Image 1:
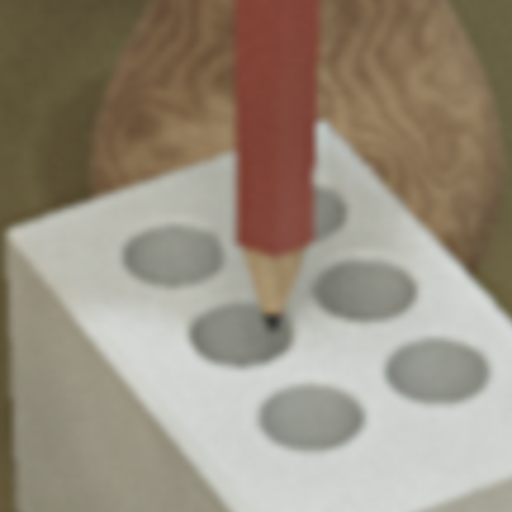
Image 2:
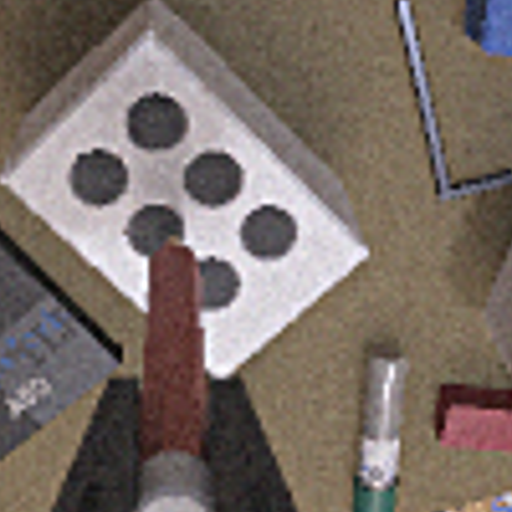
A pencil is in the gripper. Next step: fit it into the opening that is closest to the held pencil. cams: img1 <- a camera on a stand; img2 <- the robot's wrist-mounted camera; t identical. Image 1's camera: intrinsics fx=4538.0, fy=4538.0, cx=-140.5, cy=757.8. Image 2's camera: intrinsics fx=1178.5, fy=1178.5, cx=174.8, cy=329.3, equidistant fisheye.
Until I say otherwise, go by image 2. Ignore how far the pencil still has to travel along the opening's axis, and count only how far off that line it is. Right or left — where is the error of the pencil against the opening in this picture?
Right

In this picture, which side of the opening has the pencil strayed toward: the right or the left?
It has strayed toward the right.
